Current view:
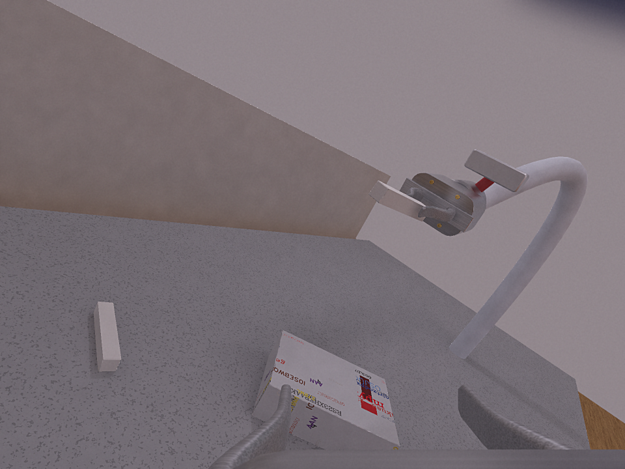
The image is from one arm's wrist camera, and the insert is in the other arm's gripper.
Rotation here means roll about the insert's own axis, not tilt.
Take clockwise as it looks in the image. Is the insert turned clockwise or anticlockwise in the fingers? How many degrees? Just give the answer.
clockwise, 4°
